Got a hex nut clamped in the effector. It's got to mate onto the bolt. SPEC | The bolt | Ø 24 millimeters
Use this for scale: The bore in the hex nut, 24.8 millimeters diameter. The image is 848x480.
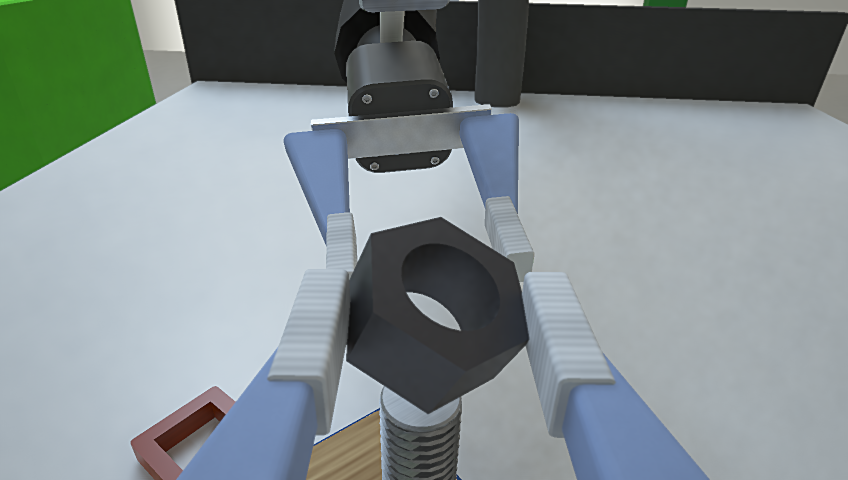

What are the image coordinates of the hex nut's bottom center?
(419, 331)

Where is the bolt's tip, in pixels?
(421, 395)

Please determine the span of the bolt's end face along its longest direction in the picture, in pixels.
77 px

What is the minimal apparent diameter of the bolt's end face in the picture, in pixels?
59 px

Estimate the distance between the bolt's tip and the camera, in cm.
15.3 cm

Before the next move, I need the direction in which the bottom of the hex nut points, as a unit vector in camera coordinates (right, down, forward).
[-0.37, 0.65, 0.66]

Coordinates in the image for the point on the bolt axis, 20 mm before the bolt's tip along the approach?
(422, 341)

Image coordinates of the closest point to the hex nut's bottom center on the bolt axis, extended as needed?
(422, 328)

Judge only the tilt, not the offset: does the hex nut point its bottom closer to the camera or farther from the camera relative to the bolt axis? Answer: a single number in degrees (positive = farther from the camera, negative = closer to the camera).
14

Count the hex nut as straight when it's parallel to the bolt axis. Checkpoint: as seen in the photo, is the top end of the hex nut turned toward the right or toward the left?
right

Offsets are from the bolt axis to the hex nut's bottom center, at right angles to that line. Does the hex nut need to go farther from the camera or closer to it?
Farther from the camera, by 1 mm.

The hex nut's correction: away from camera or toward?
Away from the camera.
